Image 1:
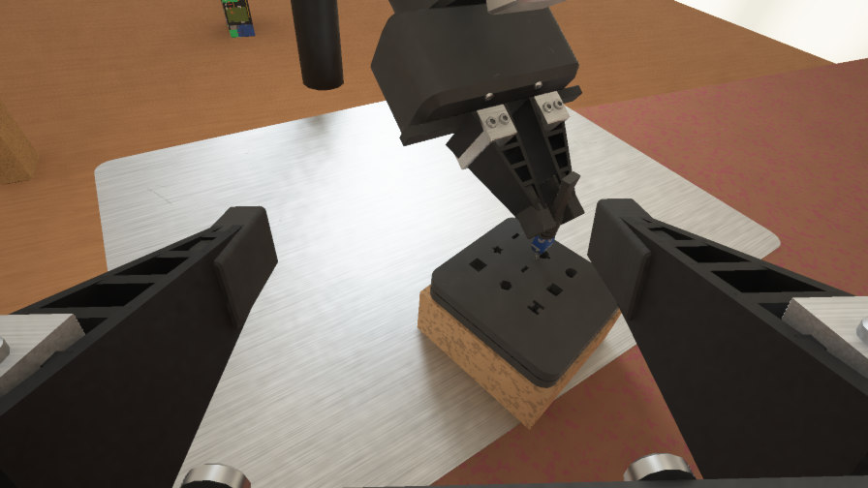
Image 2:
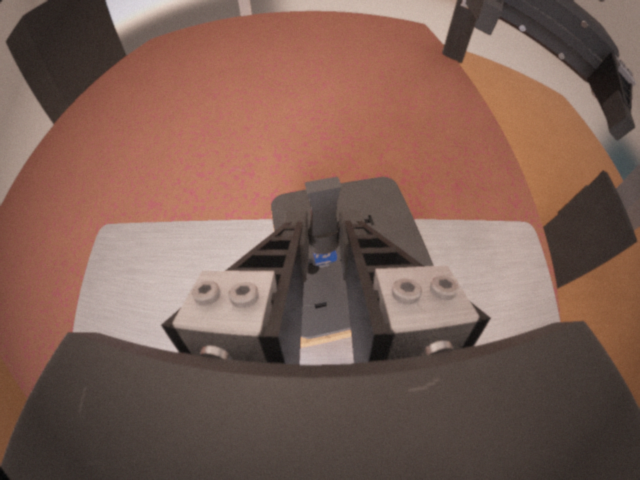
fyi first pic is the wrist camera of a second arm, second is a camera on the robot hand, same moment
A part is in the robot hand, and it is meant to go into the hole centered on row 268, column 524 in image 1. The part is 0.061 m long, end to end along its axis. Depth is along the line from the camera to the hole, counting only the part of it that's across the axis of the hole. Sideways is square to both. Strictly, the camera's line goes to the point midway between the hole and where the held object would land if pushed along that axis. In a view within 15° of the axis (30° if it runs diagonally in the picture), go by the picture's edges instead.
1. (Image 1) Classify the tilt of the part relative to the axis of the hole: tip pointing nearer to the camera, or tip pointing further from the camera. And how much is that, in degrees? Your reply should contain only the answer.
1° further
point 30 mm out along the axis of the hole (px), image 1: (537, 231)
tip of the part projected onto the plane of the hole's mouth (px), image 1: (535, 258)
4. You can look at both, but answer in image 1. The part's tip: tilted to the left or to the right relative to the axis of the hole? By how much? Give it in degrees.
3° left
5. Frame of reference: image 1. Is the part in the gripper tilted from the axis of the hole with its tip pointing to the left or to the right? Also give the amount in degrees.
3° left
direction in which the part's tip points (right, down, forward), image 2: [0.01, 0.52, 0.85]
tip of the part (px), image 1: (535, 258)
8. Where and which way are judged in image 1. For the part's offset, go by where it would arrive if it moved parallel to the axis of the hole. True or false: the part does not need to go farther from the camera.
True
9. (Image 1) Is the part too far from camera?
Yes
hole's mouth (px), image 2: (346, 260)
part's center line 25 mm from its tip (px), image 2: (324, 241)
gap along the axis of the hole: 0 mm
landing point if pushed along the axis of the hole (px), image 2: (324, 265)
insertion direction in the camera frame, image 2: [-0.01, 0.47, 0.88]
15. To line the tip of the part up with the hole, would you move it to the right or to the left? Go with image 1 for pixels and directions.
left
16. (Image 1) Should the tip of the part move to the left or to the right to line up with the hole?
left
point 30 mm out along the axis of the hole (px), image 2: (352, 232)
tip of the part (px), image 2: (324, 265)
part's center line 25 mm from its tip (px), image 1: (548, 229)
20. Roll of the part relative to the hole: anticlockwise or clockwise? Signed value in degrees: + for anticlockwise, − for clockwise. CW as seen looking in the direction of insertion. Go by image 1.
0
